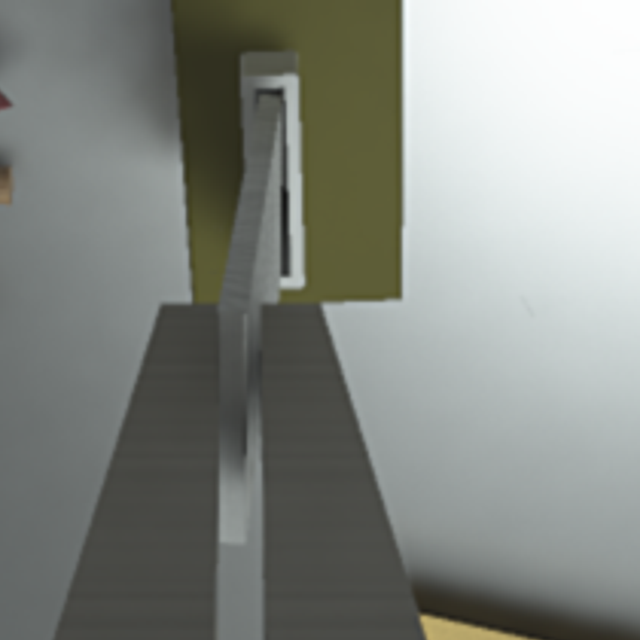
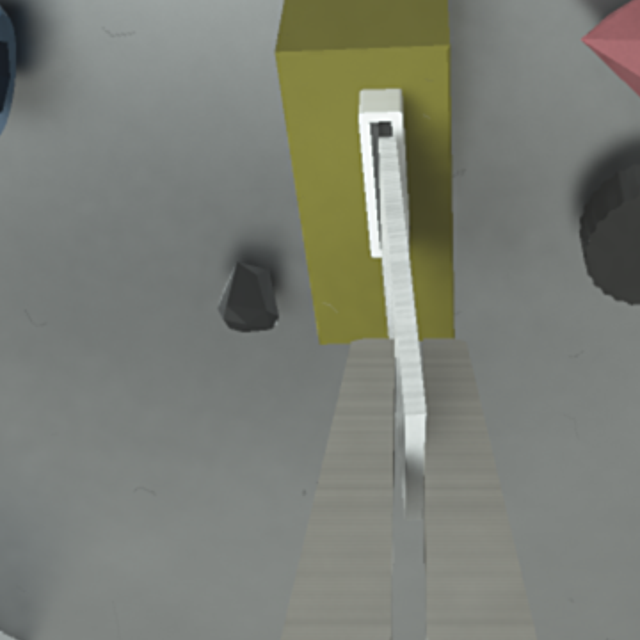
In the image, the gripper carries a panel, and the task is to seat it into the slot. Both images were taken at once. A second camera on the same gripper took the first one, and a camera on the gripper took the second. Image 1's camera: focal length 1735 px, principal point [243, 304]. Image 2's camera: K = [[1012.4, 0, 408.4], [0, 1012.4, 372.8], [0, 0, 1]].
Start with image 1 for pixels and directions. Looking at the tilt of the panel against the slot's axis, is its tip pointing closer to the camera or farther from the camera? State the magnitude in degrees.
farther, 4.8 deg
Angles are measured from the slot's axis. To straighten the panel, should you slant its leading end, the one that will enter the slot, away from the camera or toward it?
toward
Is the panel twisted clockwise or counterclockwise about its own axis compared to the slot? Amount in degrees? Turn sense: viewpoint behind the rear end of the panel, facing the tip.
clockwise, 2.5 deg
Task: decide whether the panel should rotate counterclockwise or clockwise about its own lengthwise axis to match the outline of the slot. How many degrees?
counterclockwise, 2.5 deg
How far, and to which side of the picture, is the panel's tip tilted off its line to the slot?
4.4° to the right
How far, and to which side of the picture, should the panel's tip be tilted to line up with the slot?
4.4° to the left
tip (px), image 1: [270, 193]
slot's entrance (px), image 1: [273, 186]
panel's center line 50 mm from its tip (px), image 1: [241, 372]
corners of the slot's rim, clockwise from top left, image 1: [254, 88], [285, 87], [291, 277], [262, 278]
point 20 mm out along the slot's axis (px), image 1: [275, 259]
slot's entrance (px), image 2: [385, 189]
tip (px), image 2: [388, 198]
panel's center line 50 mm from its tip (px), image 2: [408, 404]
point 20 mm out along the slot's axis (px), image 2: [383, 255]
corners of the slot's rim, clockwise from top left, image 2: [369, 121], [392, 120], [400, 249], [379, 250]
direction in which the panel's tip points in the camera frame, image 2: [-0.08, -0.78, 0.62]
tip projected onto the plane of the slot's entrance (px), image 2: [388, 190]
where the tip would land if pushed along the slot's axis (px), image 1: [269, 184]
